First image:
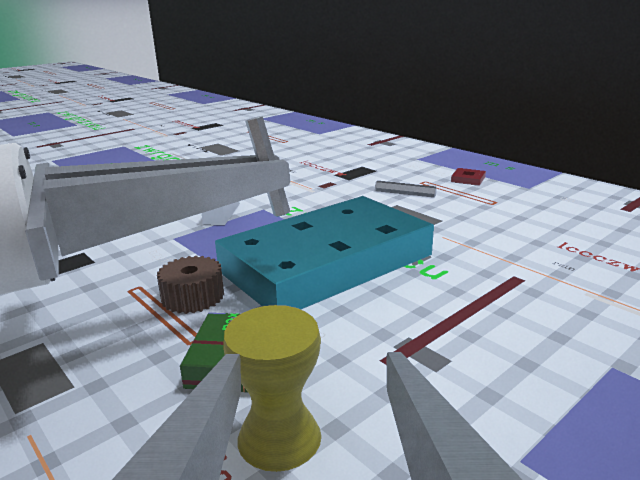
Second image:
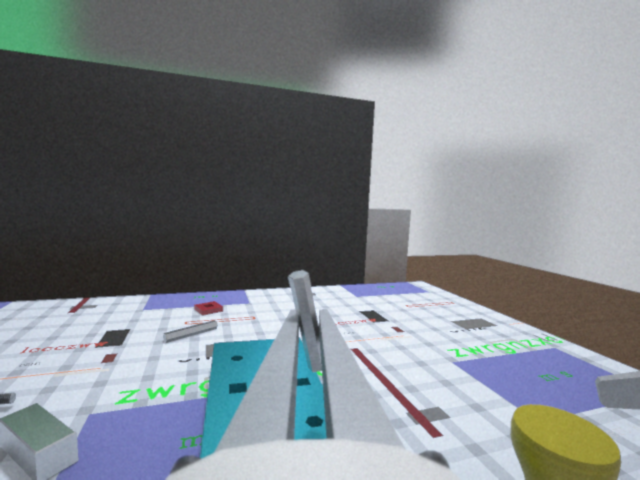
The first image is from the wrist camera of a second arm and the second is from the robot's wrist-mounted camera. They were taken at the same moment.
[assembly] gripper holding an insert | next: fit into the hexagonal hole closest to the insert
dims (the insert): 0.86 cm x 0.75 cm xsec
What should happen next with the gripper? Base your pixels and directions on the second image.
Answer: Tilt the insert's top 12 degrees right and 10 degrees away from the camera, pivoting on its tip. Roll it 13 degrees counterclockwise, as seen from its top. Shift the insert 0.9 mm away from the camera. Then slide it straight in.
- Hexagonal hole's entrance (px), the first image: (286, 264)
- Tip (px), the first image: (282, 213)
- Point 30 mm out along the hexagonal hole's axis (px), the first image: (283, 209)
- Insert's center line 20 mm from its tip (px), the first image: (270, 174)
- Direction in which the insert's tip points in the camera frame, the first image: [0.26, 0.92, 0.29]
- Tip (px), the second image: (317, 366)
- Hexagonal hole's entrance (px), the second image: (314, 421)
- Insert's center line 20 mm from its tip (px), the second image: (309, 329)
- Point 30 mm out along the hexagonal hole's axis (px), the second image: (317, 361)
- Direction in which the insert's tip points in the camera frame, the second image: [0.18, 0.94, 0.29]
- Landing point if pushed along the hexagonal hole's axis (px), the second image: (314, 422)
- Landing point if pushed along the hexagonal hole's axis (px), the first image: (285, 265)
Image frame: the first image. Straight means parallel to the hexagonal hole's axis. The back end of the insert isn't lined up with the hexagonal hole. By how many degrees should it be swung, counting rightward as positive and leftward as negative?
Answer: +13°
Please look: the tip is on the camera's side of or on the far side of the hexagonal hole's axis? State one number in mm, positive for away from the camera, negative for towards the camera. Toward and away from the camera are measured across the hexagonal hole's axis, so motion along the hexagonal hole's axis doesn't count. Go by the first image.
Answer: -0.5
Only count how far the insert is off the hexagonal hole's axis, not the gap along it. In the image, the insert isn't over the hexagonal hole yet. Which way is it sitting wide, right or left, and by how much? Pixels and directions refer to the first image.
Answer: Left, 0.8 mm
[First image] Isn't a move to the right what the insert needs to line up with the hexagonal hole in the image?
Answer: Yes
